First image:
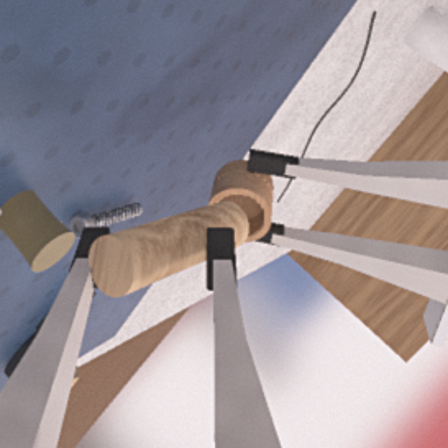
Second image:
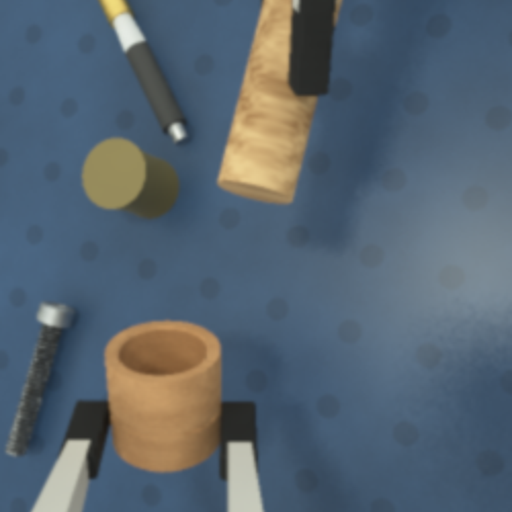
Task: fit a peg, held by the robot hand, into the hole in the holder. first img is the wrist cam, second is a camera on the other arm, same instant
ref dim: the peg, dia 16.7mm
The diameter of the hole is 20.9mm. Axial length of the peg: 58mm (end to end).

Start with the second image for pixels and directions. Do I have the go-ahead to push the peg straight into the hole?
Not yet. Swing the peg's tail end 15° to the left and 30° toward the viewer, pivoting on its tip. Shift the peg 21.3 mm to the left and 2.7 mm toward the viewer. Then guide it straight in.
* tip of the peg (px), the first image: (227,224)
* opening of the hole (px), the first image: (238,216)
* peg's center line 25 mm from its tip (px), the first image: (184,240)
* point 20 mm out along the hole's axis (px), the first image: (234,245)
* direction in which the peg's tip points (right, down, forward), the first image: [0.62, -0.06, 0.78]
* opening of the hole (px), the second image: (162,349)
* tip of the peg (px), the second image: (254,192)
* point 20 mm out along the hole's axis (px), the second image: (159,272)
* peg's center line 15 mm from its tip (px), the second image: (271,126)
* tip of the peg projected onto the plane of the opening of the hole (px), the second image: (252,341)
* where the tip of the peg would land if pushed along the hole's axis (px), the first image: (237,171)
